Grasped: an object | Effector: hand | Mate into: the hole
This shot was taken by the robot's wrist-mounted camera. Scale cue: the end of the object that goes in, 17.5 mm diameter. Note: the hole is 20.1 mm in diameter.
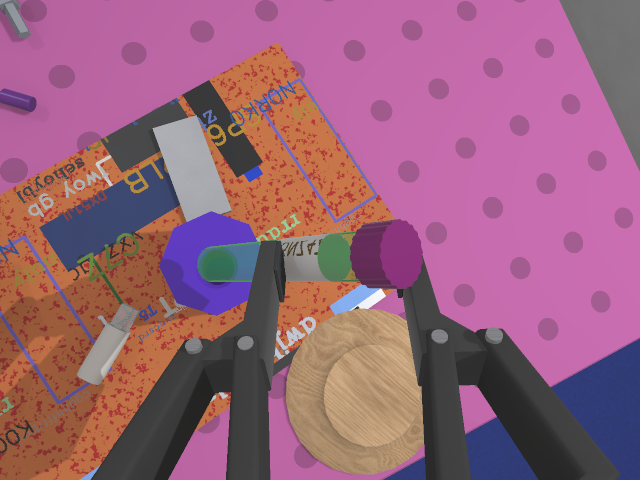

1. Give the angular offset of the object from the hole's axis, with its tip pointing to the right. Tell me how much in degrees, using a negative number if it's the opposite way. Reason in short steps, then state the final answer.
Tip at (212, 264)
50 mm back along its center line: (273, 260)
If it were straight, that would be at (203, 256)
The difference has a component of 70.3 px to the right
At about 2.52 px/mm, that's 70.3 / 2.52 = 27.9 mm
Its back end leans asin(27.9 / 50) = 34° that way, so its tip points to the left
Answer: -34
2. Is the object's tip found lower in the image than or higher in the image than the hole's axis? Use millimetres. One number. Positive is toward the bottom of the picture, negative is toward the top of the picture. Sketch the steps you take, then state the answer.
Tip at (212, 264), hole at (216, 267)
Gap along the axis ≈ 34.6 mm
Pushed straight in, it lands at (216, 267)
Its miss has a component of 0.6 px toward the bottom of the picture
Scale that way ≈ 1.77 px/mm
Offset = 0.6 / 1.77 = 0.3 mm
Answer: 0.3
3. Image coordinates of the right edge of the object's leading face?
(226, 264)
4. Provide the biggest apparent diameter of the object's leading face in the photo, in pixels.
32
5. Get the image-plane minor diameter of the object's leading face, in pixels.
28
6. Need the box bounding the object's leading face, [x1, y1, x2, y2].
[197, 248, 226, 280]
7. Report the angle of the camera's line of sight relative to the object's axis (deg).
30
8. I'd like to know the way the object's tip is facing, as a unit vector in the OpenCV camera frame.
[-0.68, 0.07, 0.73]
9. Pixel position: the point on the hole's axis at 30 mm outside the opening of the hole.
(212, 264)
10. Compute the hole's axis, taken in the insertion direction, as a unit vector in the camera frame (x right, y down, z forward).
[-0.16, 0.11, 0.98]
